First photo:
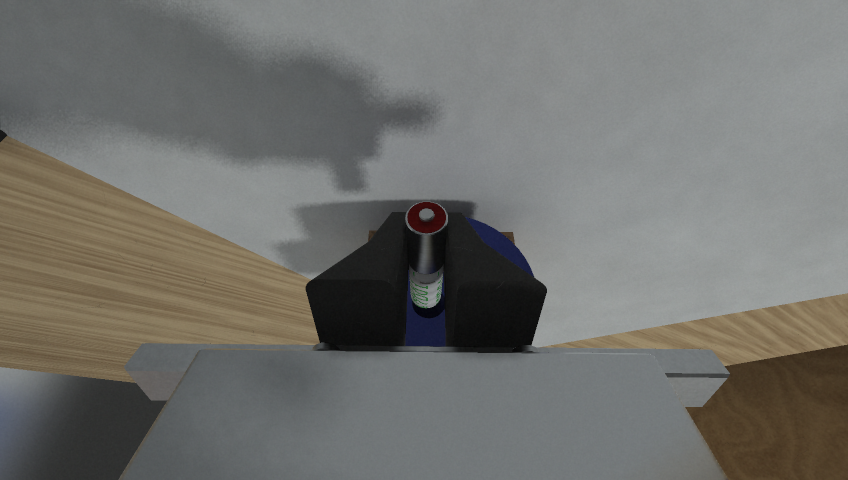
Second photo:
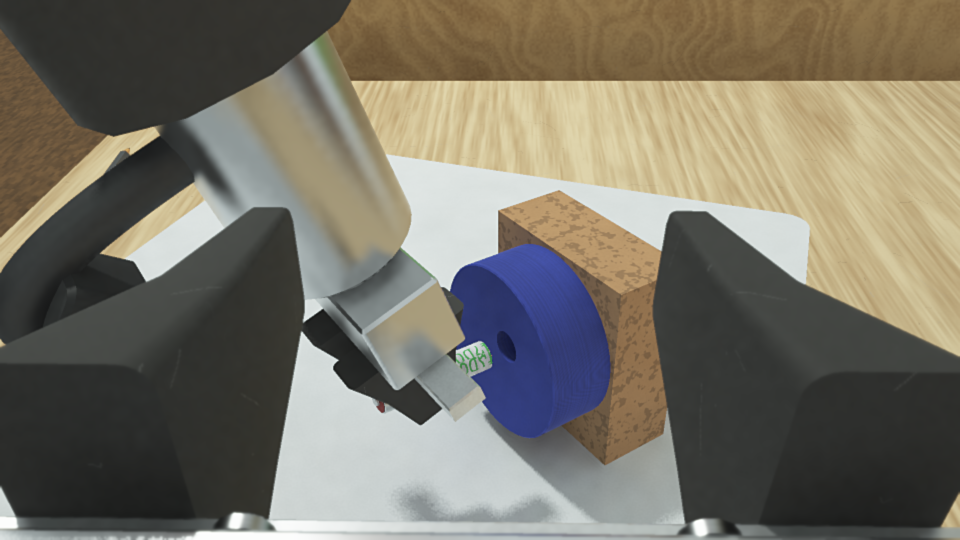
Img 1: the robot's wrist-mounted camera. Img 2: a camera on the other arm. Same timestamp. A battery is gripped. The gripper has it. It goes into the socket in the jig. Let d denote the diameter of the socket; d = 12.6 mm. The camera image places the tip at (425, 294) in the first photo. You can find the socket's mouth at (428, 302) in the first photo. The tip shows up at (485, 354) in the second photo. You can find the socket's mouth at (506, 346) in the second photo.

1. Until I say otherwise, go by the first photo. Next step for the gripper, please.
Move the battery 1 mm right and 2 mm away from the camera. Then push it straight in.
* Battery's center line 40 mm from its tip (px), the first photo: (426, 226)
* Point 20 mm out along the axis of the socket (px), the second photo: (460, 366)
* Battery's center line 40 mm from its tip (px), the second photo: (387, 395)
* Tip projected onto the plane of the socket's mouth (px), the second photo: (508, 344)
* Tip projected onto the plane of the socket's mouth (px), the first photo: (425, 306)
